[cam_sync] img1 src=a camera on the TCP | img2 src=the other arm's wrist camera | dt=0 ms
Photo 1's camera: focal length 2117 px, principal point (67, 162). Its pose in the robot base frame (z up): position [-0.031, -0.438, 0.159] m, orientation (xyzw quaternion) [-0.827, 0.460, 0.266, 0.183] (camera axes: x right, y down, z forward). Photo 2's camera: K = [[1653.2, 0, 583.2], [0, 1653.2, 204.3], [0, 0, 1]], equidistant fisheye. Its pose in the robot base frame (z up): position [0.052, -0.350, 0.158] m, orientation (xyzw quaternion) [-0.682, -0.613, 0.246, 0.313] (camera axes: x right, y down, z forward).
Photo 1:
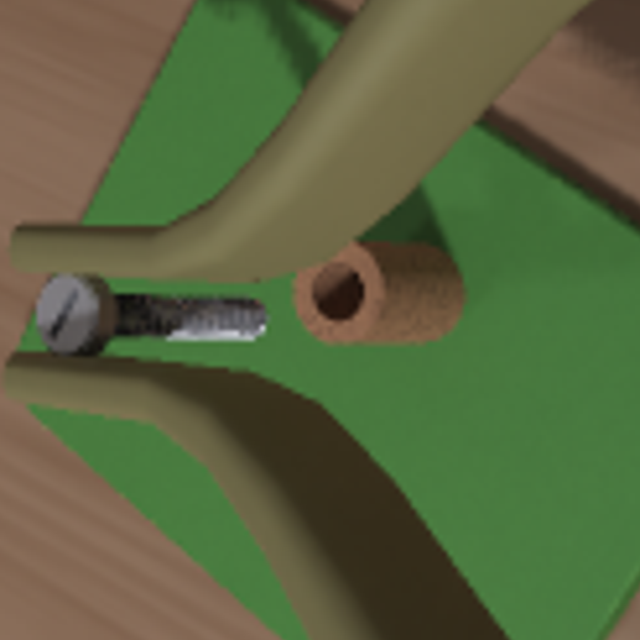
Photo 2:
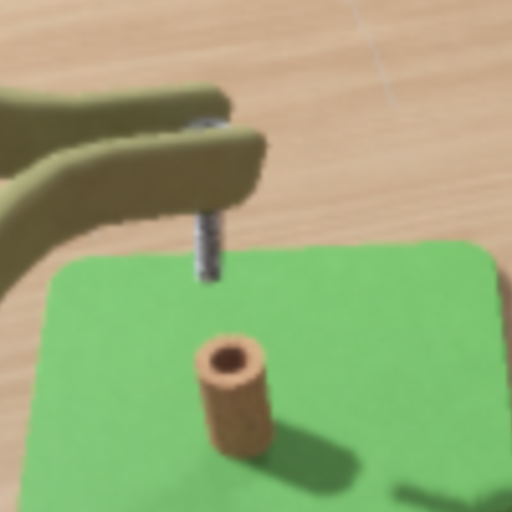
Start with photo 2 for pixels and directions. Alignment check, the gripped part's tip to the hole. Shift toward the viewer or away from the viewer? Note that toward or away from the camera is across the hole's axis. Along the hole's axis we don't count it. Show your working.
Photo 2: tip at (209, 275), hole at (229, 359)
Photo 1: tip at (252, 318), hole at (338, 291)
Let g be the gap along the axis, d the offset away from photo 2's camera, and s the offset to the right in photo 2
s ≈ -0.8 mm
In photo 2 it looks 9.5 mm out along the axis: 0.67 g + 0.74 d = 9.5
In photo 1 it looks 2.0 mm across the axis (down is positive): 0.92 d - 0.4 s = 2.0
Solving: g = 12.2 mm, d = 1.8 mm
So: Toward

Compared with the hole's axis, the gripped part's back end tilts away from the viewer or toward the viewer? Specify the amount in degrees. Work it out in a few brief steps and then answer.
Tip at (209, 275)
10 mm back along its center line: (208, 206)
If it were straight, that would be at (198, 209)
The difference has a component of 2.2 px away from the viewer
At about 6.38 px/mm, that's 2.2 / 6.38 = 0.3 mm
Its back end leans asin(0.3 / 10) = 2° that way, so its tip points toward the viewer
So: Away, 2°
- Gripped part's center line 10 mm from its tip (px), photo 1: (162, 316)
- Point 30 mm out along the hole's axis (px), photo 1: (107, 287)
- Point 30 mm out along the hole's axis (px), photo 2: (199, 164)
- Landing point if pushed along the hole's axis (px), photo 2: (220, 349)
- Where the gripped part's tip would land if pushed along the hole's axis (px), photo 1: (337, 318)
